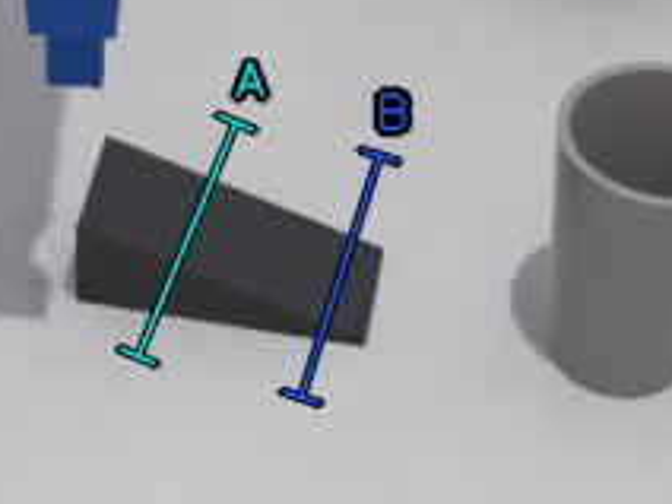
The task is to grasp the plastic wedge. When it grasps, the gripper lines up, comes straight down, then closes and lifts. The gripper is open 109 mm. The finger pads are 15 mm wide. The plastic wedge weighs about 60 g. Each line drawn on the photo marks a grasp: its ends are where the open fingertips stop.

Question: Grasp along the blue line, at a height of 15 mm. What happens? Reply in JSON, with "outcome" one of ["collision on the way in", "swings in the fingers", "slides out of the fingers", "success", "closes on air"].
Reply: {"outcome": "closes on air"}
